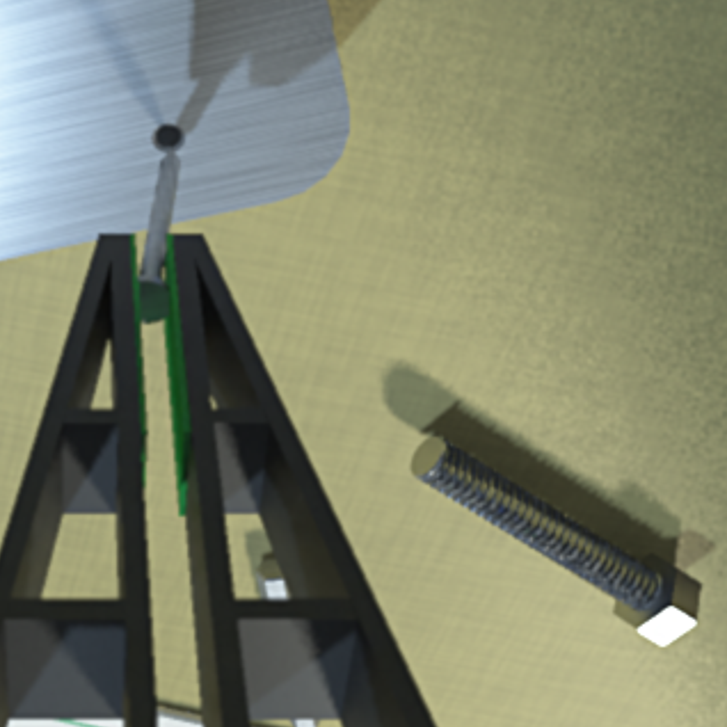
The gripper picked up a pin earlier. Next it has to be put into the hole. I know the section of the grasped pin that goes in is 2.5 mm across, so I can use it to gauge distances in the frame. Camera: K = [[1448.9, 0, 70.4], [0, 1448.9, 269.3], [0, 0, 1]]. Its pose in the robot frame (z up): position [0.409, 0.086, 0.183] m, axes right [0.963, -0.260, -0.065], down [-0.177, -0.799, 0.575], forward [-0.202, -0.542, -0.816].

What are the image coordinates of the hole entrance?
(168, 137)
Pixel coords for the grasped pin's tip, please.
(173, 149)
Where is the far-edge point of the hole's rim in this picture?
(168, 149)
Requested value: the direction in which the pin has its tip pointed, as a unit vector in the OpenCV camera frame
[0.14, -0.54, 0.83]
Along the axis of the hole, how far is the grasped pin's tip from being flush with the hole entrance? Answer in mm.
1.2 mm
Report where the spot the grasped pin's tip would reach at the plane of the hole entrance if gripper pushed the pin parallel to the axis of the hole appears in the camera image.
(173, 144)
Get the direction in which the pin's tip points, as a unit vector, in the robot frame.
[0.07, -0.05, -1.00]
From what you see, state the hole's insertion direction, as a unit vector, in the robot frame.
[0.00, 0.00, -1.00]
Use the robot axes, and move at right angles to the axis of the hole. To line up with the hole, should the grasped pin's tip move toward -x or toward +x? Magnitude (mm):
-x, 0.4 mm
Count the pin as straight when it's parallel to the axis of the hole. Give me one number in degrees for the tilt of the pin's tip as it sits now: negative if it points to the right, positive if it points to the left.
-4°
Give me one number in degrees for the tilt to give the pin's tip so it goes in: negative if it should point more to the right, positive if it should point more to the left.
+4°
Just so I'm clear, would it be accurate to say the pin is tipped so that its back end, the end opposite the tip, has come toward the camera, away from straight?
Yes
